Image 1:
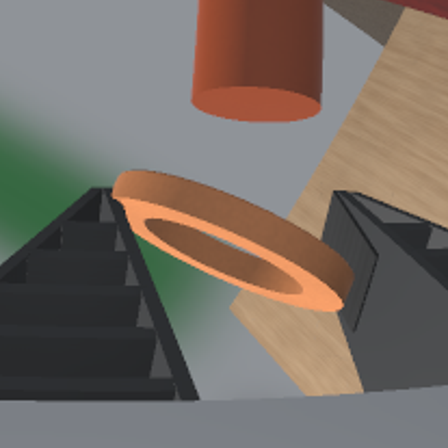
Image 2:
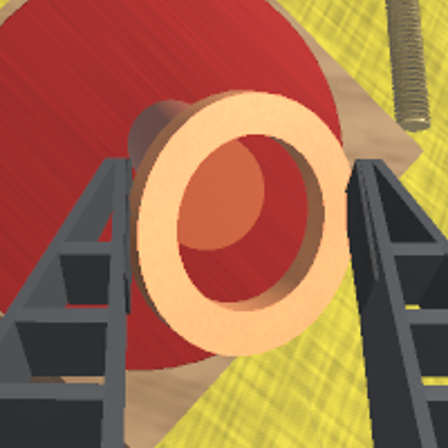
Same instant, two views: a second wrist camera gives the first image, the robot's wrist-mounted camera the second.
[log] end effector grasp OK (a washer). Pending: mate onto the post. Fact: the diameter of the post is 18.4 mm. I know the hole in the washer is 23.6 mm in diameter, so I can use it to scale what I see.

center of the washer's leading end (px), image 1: x=235, y=230
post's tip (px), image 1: x=256, y=105
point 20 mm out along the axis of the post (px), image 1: x=244, y=250
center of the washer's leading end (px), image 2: x=238, y=215
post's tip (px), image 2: x=207, y=190
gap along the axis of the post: 0.0174 m
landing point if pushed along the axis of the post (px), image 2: x=217, y=190
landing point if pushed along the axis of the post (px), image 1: x=245, y=104

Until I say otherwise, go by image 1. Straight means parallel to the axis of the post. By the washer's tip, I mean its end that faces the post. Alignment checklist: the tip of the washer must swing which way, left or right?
left
